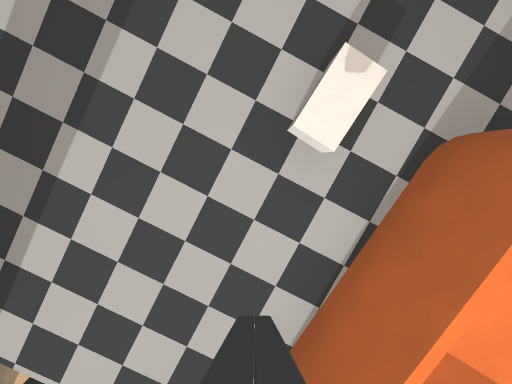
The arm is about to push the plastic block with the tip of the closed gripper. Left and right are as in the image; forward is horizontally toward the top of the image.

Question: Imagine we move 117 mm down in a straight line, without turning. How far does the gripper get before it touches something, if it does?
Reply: About 102 mm
